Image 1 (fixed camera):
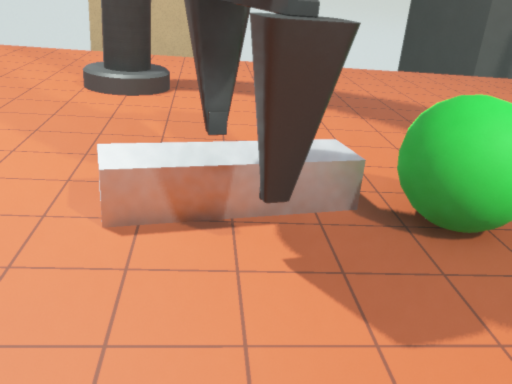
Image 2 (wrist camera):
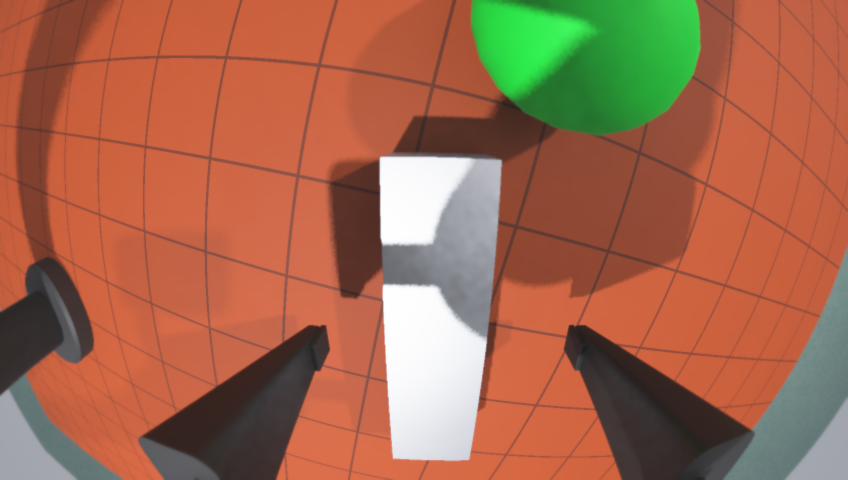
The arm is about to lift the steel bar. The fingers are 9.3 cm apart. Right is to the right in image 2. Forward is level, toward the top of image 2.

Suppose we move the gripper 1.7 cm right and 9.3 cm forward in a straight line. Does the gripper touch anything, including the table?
Yes
